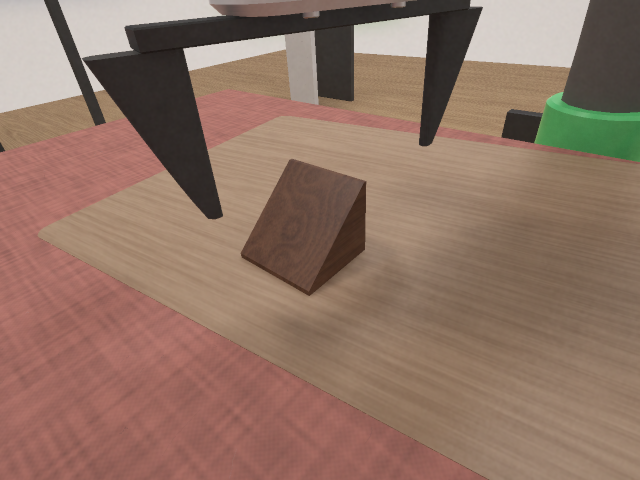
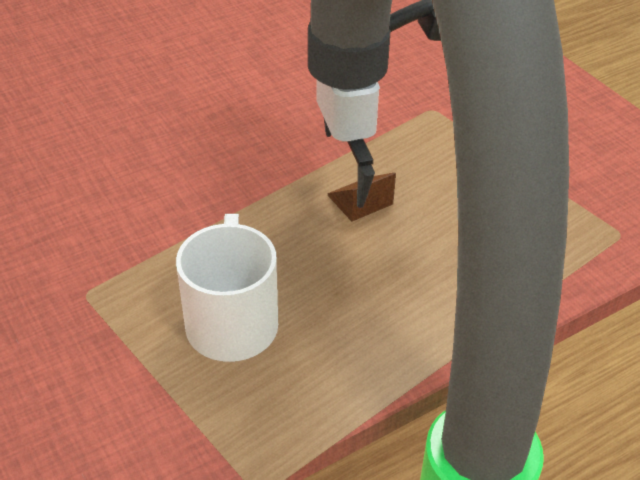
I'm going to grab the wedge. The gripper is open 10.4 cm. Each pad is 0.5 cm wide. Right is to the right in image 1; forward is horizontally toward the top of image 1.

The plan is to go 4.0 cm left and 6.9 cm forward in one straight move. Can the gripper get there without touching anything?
Yes.
